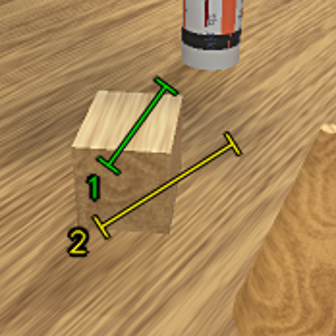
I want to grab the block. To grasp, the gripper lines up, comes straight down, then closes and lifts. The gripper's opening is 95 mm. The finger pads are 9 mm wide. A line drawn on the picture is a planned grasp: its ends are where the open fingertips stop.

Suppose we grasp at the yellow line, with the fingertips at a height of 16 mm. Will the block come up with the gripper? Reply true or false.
false
